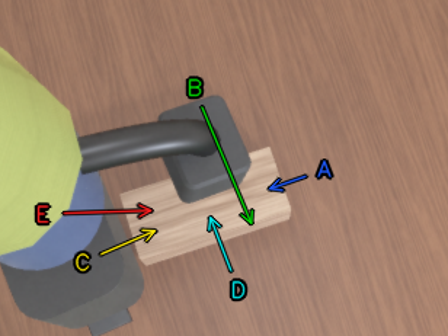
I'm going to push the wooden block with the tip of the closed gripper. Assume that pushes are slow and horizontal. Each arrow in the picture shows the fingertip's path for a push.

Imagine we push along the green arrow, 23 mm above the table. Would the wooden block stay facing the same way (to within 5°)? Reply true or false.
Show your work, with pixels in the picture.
The push goes from (201, 106) to (251, 223).
In the picture, it goes mostly down.
The center of mass is at (206, 207).
The push's line passes right of the center of mass.
Pushing down, right of the center of mass, turns it clockwise.
Answer: false
